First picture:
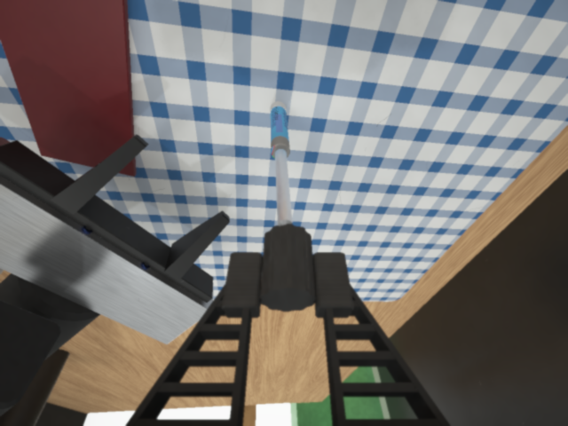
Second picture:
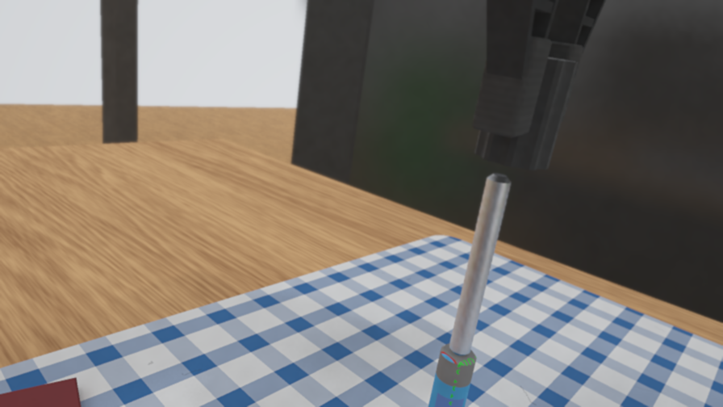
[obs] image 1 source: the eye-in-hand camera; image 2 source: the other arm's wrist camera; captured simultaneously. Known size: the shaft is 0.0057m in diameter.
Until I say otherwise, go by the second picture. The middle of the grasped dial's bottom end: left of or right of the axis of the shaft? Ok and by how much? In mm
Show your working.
Leading end at (511, 158), shaft at (500, 175)
Gap along the axis ≈ 4.3 mm
Pushed straight on, it lands at (507, 176)
Its miss has a component of 7.0 px right
Scale that way ≈ 4.34 px/mm
Offset = 7.0 / 4.34 = 1.6 mm
So: right, 1.6 mm
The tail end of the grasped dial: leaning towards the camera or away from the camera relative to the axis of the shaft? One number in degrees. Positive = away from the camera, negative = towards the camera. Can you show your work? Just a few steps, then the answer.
If it were straight, the grasped dial would be seen about 81° from end-on
It's seen about 78° from end-on
Its tail end leans 81 - 78 = 3° towards the camera, so its leading end points away from the camera
So: -3
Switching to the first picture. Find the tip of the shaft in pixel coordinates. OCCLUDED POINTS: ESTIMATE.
(285, 227)
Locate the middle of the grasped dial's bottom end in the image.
(287, 238)
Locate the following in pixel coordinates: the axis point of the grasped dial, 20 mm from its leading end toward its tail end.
(287, 290)
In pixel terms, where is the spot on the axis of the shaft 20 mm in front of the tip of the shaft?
(288, 274)
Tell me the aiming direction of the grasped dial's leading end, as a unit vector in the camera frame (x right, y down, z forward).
[0.00, -0.75, 0.66]
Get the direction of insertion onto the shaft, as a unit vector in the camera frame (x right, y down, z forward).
[-0.05, -0.73, 0.68]
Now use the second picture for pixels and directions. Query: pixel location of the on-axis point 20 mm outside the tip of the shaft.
(519, 90)
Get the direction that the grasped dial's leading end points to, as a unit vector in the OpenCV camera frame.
[-0.13, 0.93, 0.35]
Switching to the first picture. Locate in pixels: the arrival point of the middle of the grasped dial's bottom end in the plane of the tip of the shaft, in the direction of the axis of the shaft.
(287, 229)
